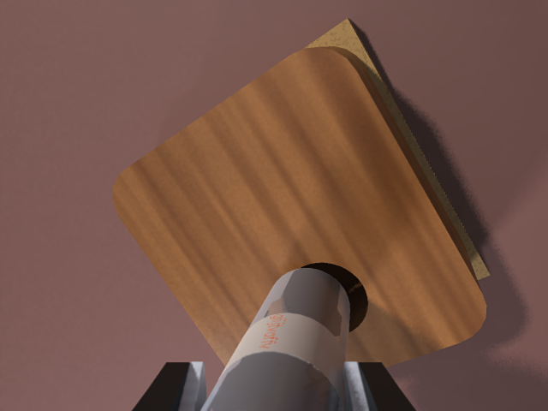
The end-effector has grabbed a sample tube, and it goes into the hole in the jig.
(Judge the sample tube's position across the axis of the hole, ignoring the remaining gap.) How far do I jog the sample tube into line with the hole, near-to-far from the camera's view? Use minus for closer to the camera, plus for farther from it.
-1 mm
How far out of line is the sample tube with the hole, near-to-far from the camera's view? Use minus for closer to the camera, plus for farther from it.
+1 mm
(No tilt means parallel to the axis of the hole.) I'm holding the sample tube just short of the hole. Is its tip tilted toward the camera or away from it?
Away from the camera.
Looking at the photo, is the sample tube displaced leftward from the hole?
Yes
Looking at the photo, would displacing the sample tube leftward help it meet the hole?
No
